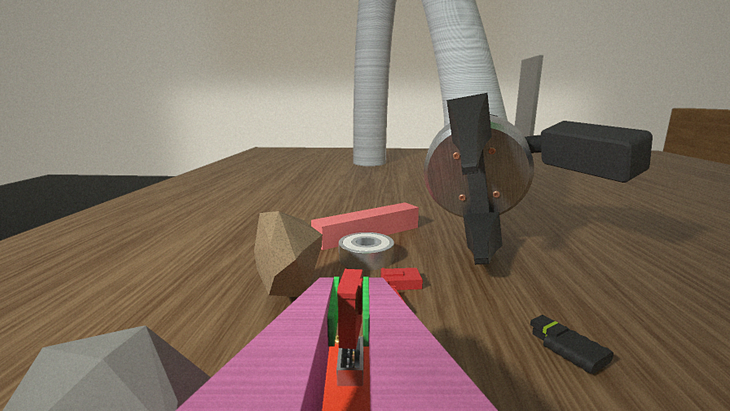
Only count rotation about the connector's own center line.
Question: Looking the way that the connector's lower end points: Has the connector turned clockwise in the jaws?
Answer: Yes
